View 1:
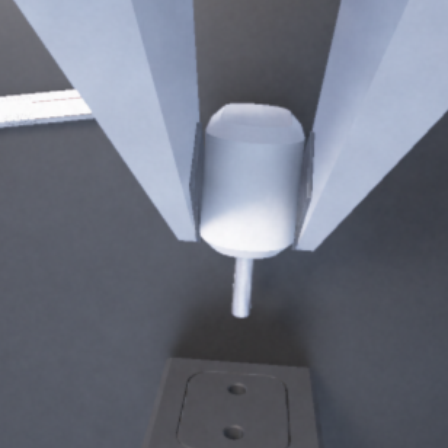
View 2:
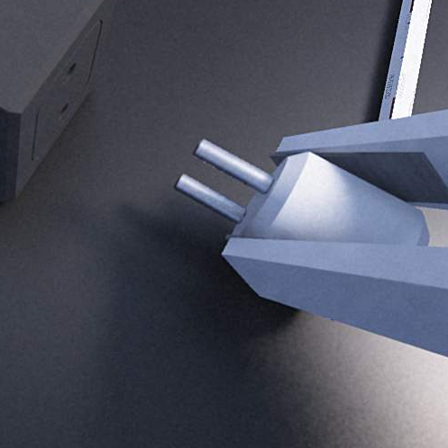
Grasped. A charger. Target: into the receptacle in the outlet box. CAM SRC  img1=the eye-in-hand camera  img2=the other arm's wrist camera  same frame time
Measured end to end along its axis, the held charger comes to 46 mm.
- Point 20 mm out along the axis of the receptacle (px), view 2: [141, 136]
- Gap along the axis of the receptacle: 3.15 cm
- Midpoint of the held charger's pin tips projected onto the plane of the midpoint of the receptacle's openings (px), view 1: [233, 403]
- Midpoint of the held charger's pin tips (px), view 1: [242, 296]
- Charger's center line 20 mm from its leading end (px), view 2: [269, 210]
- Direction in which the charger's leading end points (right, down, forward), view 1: [-0.08, 0.95, 0.31]
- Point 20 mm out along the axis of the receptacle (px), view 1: [241, 342]
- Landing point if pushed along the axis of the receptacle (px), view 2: [66, 97]
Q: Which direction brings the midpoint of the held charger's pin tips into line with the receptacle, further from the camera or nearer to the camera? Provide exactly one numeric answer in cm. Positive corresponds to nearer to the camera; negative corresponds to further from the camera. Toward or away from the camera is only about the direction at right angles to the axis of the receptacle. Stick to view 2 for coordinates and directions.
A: 0.25
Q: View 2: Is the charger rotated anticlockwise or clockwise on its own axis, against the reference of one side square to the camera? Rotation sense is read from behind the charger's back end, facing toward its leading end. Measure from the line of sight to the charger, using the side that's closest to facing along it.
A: Clockwise
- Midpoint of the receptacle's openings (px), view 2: [65, 94]
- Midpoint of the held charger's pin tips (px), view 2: [186, 164]
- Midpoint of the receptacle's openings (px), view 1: [235, 409]
